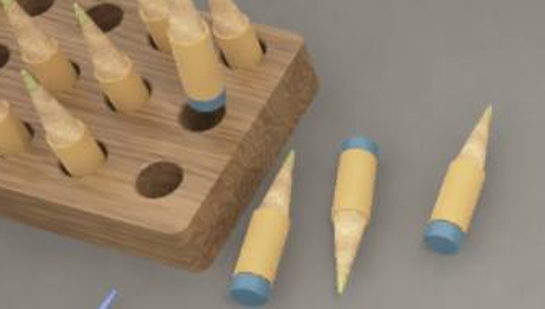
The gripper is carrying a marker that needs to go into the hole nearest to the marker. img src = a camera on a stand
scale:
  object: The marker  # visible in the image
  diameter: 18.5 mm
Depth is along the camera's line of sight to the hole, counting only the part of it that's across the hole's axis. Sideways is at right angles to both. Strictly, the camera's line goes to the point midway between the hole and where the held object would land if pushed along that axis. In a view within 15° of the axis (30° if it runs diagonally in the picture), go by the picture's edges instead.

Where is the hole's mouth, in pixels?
(202, 112)
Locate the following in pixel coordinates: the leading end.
(207, 99)
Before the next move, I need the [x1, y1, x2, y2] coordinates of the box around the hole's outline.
[179, 95, 224, 130]
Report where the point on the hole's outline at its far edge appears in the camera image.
(194, 98)
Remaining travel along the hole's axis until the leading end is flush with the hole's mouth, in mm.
9.0 mm
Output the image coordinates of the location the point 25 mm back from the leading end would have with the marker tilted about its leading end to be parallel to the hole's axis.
(189, 64)
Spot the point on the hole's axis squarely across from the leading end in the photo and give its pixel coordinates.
(195, 100)
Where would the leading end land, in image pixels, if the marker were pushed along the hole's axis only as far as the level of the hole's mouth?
(213, 111)
